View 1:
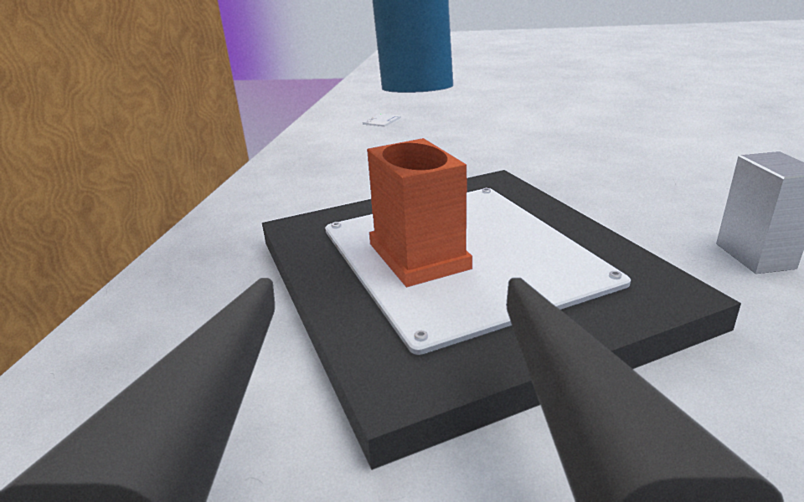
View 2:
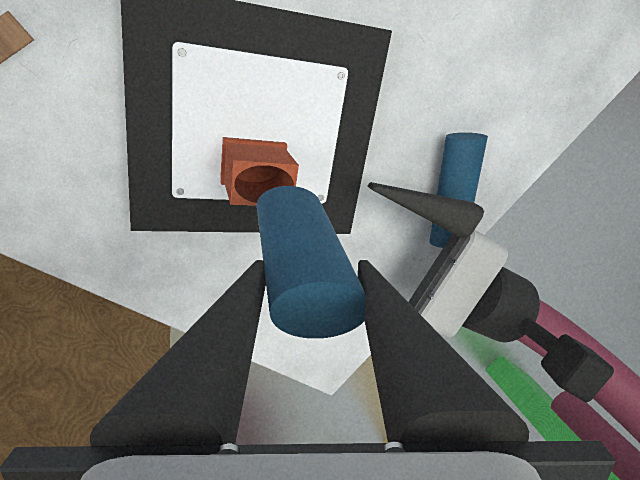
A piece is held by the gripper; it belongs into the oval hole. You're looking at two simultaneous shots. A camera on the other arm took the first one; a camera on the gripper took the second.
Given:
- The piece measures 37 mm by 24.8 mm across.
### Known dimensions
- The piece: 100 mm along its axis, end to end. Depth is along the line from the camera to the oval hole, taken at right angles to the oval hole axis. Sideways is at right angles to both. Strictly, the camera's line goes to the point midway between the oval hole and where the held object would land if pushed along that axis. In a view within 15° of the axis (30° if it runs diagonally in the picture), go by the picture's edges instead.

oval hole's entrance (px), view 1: [414, 155]
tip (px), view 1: [416, 87]
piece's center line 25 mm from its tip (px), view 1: [410, 16]
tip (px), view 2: [289, 206]
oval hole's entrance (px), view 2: [264, 184]
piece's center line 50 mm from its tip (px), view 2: [301, 247]
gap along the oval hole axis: 30.5 mm
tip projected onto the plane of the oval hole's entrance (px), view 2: [278, 188]
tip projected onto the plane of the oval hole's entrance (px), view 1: [419, 162]
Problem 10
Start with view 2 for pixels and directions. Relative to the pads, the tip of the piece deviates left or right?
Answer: left
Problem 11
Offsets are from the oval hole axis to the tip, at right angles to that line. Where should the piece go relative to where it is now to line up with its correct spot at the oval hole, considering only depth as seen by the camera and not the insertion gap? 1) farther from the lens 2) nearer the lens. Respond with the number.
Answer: 2
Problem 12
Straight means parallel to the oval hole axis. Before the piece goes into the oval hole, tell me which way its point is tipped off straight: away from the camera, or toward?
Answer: Away
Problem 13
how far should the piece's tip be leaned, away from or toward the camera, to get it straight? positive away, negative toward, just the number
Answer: -3.6°
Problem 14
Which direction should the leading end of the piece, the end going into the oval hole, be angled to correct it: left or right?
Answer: left
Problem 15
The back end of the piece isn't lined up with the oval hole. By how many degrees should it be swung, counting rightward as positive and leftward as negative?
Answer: +5.3°
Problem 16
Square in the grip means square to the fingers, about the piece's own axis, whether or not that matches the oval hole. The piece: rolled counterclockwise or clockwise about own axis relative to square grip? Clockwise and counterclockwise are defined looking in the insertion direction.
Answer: clockwise
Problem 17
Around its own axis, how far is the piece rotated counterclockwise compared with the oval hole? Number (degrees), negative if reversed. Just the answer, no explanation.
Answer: 2.0
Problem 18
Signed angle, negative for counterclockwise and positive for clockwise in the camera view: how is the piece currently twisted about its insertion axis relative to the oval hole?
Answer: -2.0°
